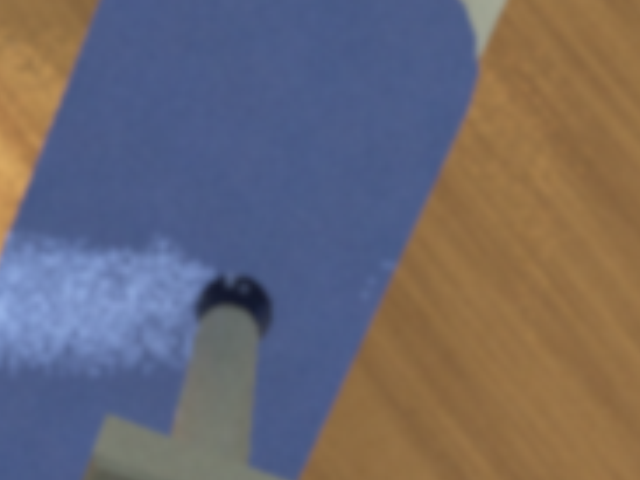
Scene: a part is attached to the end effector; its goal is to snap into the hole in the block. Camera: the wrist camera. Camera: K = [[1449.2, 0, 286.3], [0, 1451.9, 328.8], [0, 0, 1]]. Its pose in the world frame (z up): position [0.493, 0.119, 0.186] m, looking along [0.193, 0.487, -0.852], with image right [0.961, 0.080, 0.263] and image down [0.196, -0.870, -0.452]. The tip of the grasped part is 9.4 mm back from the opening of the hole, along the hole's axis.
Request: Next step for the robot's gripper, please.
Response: It's lined up and straight, so push it straight in.
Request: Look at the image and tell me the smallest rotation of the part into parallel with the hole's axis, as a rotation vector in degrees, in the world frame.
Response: [-1, -1, -1]
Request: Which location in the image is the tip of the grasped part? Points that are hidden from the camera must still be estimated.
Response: (227,334)
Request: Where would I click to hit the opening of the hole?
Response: (234,312)
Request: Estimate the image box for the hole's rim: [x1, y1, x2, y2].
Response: [195, 273, 273, 350]
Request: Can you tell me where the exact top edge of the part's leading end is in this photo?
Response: (227,312)
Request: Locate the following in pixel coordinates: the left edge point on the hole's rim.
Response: (195,312)
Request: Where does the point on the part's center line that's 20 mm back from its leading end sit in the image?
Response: (218,390)
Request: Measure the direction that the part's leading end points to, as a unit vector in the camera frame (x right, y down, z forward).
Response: [0.00, -0.24, 0.97]
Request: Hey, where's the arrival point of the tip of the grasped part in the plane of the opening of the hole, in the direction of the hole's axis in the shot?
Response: (232,314)
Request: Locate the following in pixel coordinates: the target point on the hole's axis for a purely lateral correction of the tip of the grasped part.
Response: (229,332)
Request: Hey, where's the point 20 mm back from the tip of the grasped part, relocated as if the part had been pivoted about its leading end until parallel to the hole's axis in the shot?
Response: (214,386)
